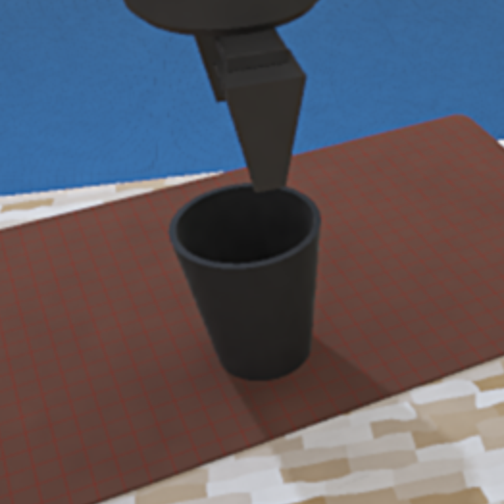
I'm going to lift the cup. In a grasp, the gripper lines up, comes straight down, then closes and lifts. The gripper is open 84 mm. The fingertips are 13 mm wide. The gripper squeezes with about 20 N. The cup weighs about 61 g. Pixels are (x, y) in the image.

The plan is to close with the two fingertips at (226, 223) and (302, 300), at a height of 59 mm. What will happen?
It's held firmly, and lifts cleanly.
